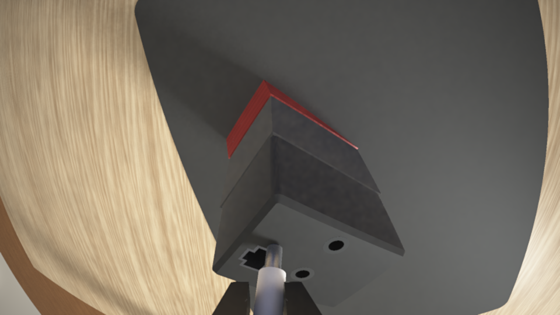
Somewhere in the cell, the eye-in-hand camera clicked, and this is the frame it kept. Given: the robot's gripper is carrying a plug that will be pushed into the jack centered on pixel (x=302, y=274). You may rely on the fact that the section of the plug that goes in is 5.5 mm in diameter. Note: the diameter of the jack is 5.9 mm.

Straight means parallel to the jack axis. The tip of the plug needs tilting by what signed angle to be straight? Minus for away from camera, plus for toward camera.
-5°
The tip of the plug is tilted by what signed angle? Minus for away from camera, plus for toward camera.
+5°
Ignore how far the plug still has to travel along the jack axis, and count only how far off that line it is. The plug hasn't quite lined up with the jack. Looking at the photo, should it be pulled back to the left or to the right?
It should be pulled back to the right.
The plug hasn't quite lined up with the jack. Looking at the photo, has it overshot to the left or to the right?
It has overshot to the left.
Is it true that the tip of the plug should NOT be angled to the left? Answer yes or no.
no
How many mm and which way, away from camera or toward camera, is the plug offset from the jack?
19.9 mm toward the camera.
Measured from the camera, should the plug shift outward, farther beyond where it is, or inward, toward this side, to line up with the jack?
Outward
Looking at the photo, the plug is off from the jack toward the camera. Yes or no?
Yes
